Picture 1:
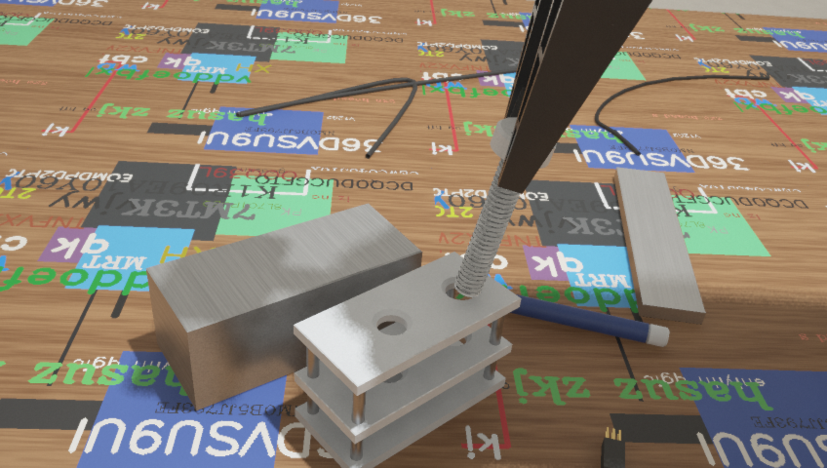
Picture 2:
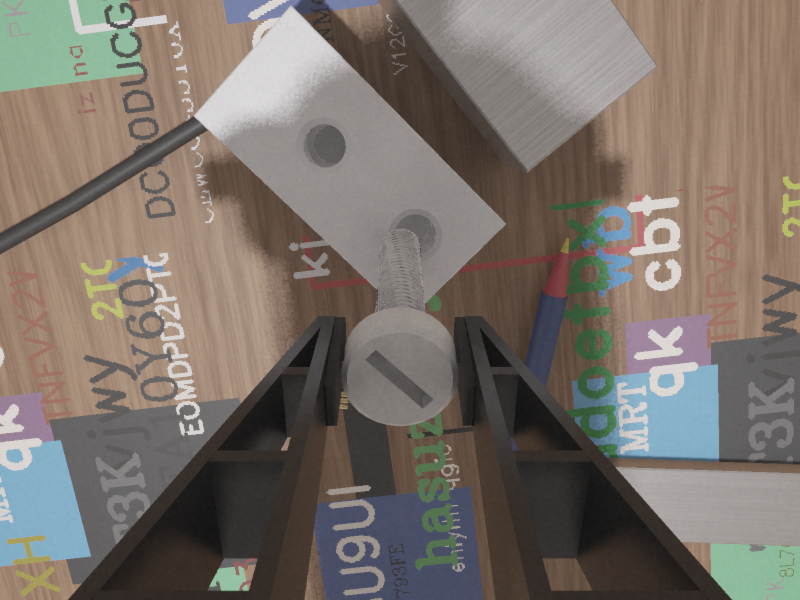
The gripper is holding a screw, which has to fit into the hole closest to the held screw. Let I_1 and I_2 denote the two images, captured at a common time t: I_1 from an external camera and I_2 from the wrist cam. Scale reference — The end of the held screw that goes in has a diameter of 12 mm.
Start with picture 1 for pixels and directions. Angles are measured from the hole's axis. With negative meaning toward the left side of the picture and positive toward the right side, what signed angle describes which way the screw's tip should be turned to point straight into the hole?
+10°
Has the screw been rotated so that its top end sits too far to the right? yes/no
yes
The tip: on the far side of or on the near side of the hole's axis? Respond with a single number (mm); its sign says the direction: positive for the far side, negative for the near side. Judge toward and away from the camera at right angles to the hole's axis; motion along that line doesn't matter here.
-4.2
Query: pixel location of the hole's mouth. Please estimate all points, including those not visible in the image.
(460, 288)
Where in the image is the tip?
(467, 288)
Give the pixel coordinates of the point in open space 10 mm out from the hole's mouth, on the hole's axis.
(462, 269)
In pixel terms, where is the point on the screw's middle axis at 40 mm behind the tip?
(497, 210)
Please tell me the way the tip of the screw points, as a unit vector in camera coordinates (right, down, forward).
[-0.25, 0.79, 0.56]
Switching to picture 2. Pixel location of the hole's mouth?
(415, 235)
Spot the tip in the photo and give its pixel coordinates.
(400, 247)
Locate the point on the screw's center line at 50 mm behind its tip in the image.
(400, 322)
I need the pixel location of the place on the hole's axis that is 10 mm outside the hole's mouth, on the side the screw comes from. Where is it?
(416, 241)
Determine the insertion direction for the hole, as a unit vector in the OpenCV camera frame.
[0.00, -0.24, 0.97]
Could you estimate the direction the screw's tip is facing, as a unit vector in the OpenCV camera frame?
[0.00, -0.41, 0.91]
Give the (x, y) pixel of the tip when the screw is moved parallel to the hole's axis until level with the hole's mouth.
(400, 245)
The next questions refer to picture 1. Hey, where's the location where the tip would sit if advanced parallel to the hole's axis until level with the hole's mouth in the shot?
(466, 295)
